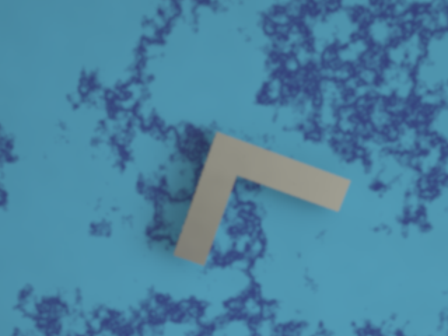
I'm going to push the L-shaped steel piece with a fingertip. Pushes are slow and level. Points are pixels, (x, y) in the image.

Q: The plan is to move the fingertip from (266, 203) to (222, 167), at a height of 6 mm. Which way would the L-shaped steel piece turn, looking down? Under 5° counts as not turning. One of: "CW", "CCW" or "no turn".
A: no turn

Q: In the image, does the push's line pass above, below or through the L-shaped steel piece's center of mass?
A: Through it

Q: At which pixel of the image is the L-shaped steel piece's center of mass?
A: (247, 189)

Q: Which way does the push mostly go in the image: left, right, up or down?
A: left
